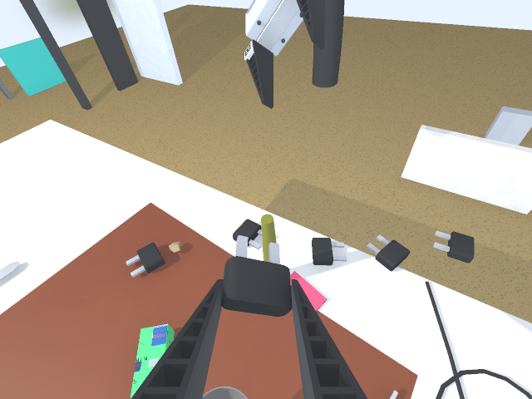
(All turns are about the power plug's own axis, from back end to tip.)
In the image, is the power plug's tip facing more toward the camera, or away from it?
away
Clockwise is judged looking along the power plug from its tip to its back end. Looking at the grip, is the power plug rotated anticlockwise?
yes
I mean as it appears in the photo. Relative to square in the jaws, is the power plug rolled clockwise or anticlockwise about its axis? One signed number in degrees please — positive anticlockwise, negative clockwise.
-22
